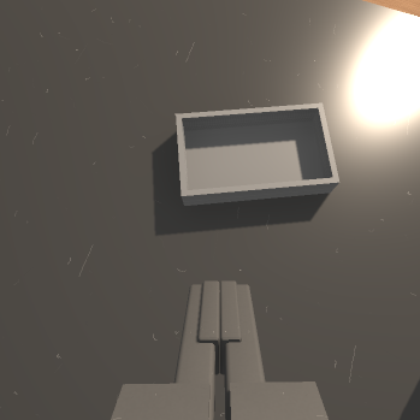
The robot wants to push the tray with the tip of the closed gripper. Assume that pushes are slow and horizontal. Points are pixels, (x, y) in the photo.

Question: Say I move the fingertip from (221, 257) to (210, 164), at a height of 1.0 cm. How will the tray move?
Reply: It slides, and turns clockwise by about 25° (seen from above).
